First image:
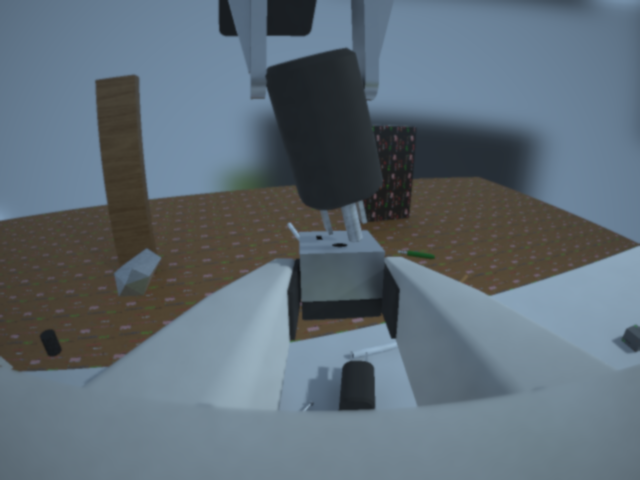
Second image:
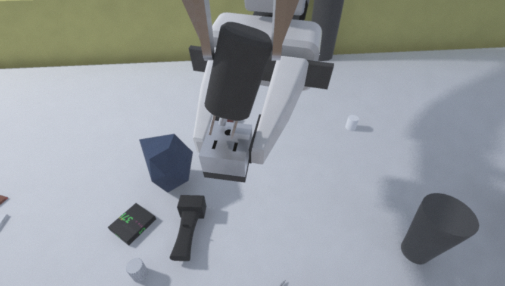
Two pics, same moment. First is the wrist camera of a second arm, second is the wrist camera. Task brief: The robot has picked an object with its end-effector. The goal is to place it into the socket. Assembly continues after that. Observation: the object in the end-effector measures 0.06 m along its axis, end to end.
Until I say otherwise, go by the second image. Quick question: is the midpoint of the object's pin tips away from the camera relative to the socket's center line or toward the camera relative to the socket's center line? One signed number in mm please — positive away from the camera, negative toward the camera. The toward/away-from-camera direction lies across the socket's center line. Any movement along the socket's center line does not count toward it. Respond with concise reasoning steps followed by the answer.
The second image: tip at (221,129), socket at (226,139)
The first image: tip at (350,232), socket at (337,240)
Let g be the gap along the axis, d the offset away from the second image's camera, and s the offset to the right in the second image
s ≈ -2.6 mm
In the second image it looks 6.2 mm out along the axis: 0.66 g + 0.75 d + 0.01 s = 6.2
In the first image it looks 3.0 mm out along the axis: 0.97 g - 0.23 d - 0.11 s = 3.0
Solving: g = 3.9 mm, d = 4.8 mm
So: +4.8
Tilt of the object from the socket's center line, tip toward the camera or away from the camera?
Toward
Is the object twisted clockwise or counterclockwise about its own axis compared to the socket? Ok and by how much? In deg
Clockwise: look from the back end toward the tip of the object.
9° counterclockwise
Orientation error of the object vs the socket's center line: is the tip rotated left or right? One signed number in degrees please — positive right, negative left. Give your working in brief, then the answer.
Tip at (221,129)
50 mm back along its center line: (242,51)
If it were straight, that would be at (211,57)
The difference has a component of 32.5 px right
At about 2.06 px/mm, that's 32.5 / 2.06 = 15.8 mm
Its back end leans asin(15.8 / 50) = 18° that way, so its tip points left
So: -18
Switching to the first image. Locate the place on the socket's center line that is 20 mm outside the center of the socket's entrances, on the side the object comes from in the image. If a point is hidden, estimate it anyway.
(337,184)
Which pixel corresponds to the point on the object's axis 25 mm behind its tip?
(334,165)
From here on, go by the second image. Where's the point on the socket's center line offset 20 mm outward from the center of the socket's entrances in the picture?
(224,116)
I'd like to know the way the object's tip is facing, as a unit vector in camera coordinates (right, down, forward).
[-0.28, 0.77, 0.57]
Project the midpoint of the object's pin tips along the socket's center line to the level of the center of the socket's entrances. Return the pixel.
(221,134)
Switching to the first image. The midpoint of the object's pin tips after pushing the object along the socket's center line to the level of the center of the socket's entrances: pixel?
(350,243)
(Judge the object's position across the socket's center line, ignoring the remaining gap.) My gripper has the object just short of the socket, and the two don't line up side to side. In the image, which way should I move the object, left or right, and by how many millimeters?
Left, 4.4 mm
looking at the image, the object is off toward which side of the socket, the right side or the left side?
the right side
